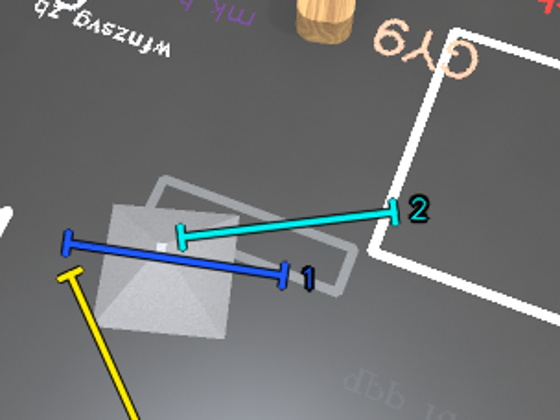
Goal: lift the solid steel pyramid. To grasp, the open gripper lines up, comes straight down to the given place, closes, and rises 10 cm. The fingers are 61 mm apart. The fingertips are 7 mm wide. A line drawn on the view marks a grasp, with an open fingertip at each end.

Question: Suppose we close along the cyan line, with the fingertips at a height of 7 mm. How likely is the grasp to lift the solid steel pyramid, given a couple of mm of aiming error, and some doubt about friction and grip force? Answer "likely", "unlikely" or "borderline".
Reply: unlikely
